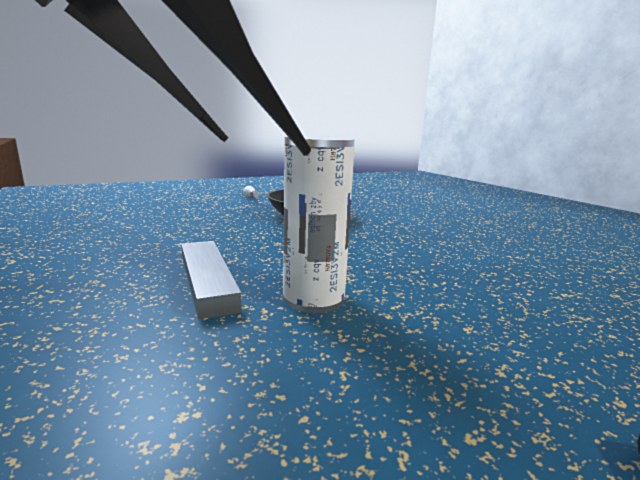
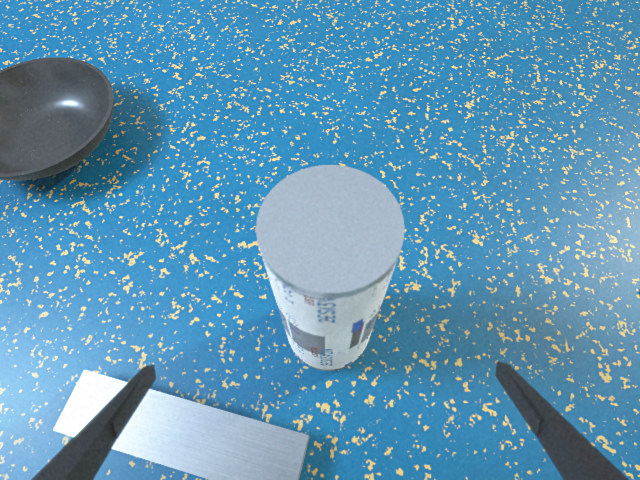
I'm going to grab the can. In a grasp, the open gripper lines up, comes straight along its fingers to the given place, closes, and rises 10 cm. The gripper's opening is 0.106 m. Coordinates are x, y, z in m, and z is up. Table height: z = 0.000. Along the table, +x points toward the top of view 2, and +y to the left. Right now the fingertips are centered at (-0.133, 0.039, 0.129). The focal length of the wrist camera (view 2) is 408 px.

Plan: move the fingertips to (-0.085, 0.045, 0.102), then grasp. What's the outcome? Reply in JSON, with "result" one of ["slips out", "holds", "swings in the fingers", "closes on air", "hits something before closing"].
{"result": "holds"}

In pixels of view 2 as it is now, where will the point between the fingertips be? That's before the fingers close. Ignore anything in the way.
(310, 267)

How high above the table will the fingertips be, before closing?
0.102 m
